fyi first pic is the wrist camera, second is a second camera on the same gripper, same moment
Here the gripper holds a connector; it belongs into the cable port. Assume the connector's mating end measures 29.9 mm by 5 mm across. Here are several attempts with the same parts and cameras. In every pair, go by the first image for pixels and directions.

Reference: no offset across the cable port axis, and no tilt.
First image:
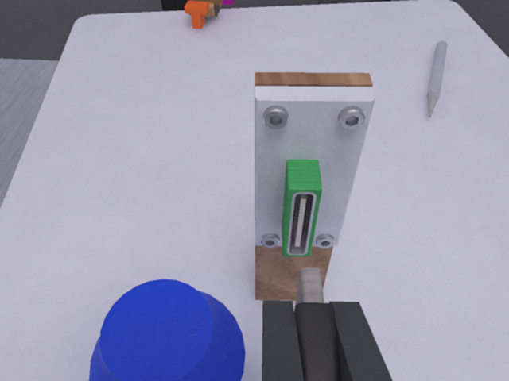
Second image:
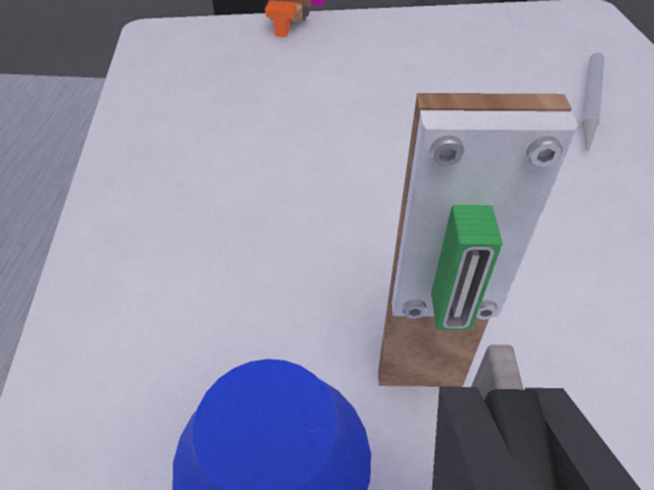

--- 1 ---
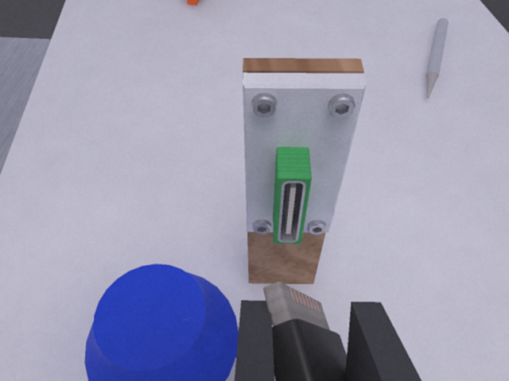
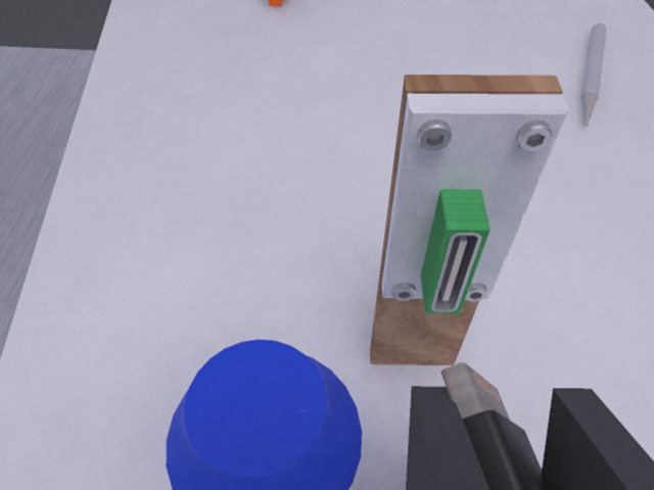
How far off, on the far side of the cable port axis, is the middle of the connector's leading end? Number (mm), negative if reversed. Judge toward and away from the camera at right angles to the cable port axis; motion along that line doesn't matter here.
0.0
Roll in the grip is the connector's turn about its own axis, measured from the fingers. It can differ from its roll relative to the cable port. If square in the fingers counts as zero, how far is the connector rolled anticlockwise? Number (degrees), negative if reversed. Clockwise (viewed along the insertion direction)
28
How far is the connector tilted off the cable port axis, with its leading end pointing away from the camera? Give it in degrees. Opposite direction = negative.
-7
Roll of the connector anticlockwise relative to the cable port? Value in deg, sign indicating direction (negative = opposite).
29

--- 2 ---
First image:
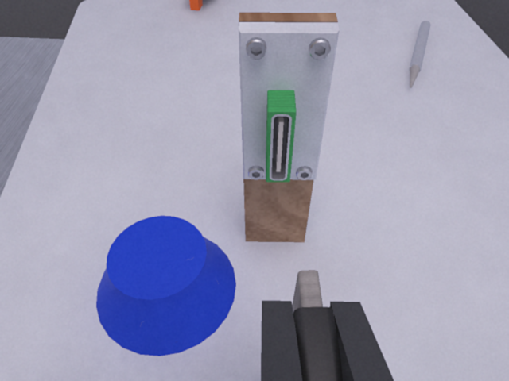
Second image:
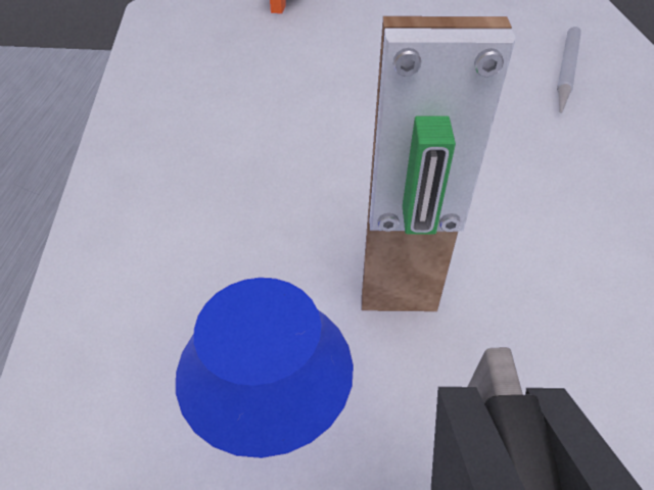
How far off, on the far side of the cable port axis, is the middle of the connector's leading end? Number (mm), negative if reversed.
0.8
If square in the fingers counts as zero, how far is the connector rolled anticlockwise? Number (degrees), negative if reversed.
0
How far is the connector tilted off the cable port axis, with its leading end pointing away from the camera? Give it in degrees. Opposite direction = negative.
-4
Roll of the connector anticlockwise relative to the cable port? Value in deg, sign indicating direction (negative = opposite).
0

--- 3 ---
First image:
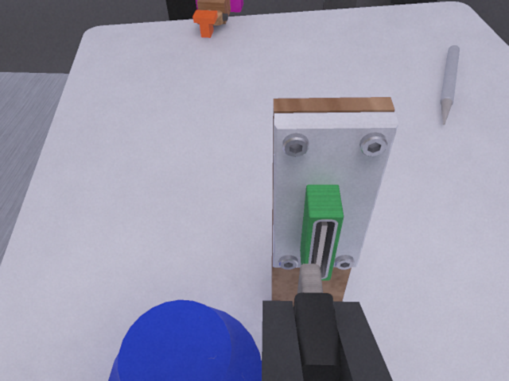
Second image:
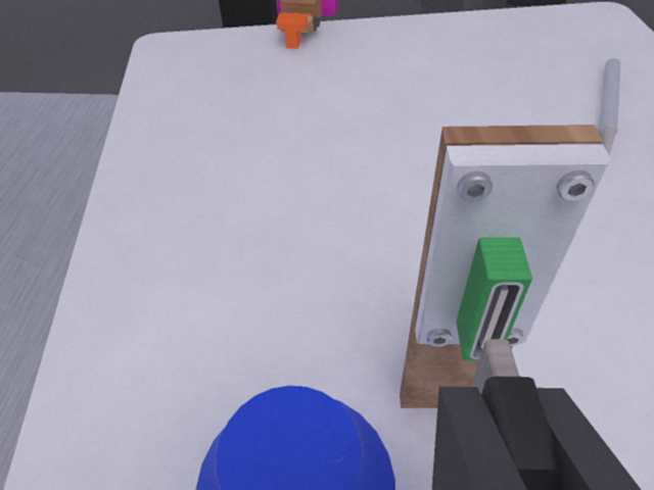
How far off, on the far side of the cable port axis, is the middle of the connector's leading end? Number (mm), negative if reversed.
-2.3
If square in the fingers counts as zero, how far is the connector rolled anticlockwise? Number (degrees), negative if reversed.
0
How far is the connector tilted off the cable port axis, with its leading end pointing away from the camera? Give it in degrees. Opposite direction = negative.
9
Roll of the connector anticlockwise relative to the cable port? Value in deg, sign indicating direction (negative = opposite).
-1

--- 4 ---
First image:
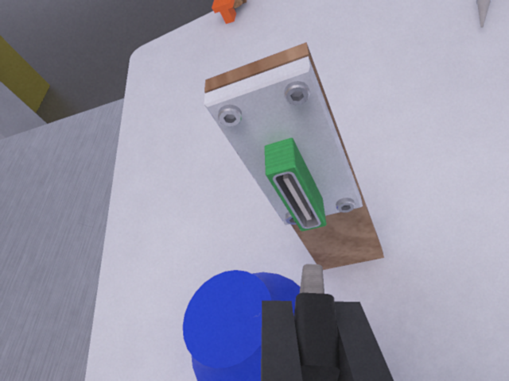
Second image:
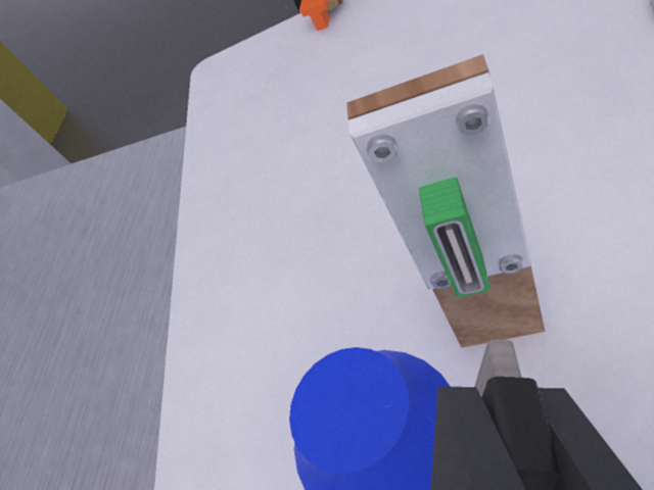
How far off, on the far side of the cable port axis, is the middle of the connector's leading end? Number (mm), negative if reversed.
-0.1
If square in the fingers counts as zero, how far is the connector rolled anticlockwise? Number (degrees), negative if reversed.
0
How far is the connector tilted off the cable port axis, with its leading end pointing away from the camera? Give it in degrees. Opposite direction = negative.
12
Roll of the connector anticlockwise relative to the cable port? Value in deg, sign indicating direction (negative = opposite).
-23
